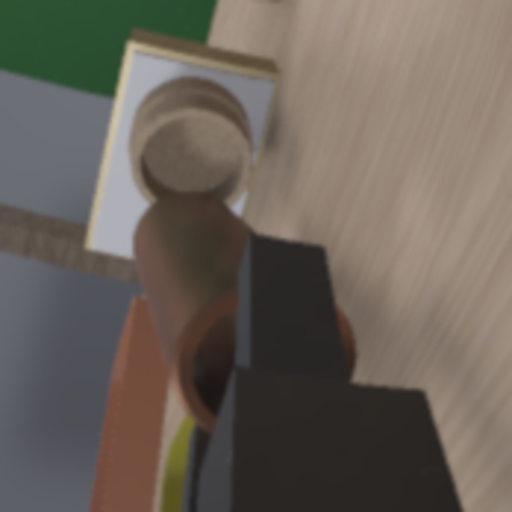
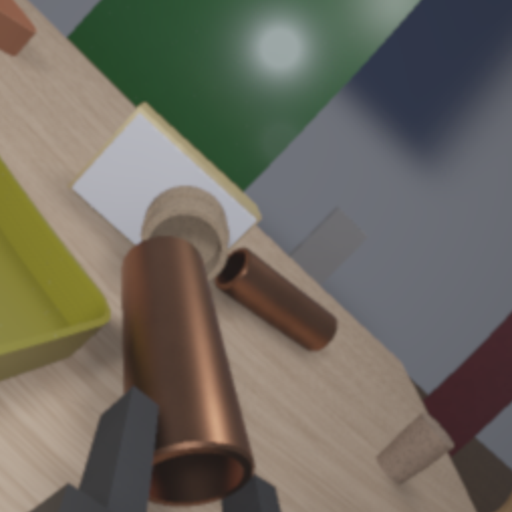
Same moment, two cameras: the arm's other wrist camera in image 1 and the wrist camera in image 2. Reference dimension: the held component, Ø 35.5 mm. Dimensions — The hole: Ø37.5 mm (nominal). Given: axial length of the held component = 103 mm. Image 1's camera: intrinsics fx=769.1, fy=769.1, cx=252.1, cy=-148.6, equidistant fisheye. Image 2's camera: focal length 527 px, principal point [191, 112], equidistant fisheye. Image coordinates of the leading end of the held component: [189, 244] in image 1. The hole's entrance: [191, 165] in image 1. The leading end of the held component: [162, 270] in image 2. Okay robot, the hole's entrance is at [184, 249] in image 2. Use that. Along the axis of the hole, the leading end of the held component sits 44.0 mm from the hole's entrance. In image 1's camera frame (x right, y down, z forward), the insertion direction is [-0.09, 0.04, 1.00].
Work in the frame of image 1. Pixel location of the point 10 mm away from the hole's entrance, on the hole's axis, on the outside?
[192, 175]
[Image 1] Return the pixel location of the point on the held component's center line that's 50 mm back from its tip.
[217, 290]
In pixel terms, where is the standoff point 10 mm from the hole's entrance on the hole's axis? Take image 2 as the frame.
[184, 256]
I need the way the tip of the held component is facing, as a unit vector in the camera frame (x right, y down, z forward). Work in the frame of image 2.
[-0.12, -0.32, 0.94]
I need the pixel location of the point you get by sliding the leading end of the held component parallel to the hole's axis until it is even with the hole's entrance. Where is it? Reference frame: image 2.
[167, 237]
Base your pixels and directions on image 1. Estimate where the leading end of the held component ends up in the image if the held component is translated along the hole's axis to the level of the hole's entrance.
[187, 192]
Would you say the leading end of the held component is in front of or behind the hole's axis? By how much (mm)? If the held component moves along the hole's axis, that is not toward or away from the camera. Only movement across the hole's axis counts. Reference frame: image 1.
behind, 10.5 mm
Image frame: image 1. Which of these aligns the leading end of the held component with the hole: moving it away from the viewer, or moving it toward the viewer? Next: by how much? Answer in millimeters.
toward, 10.5 mm
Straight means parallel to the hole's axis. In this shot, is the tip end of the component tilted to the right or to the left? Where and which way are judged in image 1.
It's tilted to the left.
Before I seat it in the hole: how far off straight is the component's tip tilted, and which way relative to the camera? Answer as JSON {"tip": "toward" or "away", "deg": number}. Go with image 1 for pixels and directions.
{"tip": "away", "deg": 13}
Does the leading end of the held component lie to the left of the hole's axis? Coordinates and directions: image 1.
yes
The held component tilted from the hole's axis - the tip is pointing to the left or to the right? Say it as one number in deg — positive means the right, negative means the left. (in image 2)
-8
